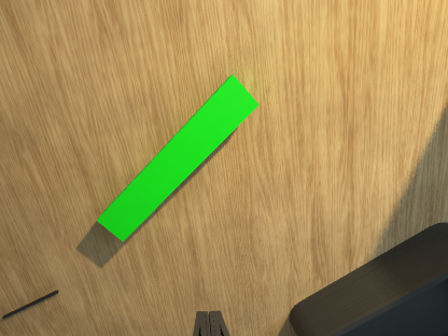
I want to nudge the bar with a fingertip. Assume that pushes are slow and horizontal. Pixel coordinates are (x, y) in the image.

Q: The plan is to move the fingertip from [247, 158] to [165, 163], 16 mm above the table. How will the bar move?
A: It slides, and turns counterclockwise by about 15° (seen from above).
